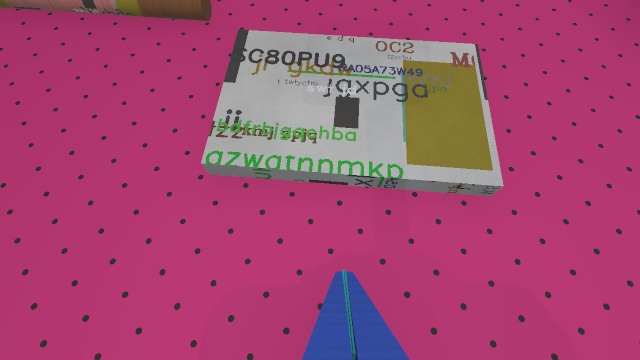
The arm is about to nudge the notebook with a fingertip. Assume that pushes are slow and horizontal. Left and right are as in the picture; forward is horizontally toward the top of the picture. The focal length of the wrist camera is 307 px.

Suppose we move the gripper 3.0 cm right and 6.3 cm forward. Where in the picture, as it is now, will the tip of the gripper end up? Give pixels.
(398, 148)

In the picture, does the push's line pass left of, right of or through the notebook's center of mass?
Right of it

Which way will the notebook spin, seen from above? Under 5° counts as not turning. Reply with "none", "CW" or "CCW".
CCW

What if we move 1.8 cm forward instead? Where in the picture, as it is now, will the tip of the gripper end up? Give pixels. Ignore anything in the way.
(343, 237)

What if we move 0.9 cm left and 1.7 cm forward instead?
(322, 238)
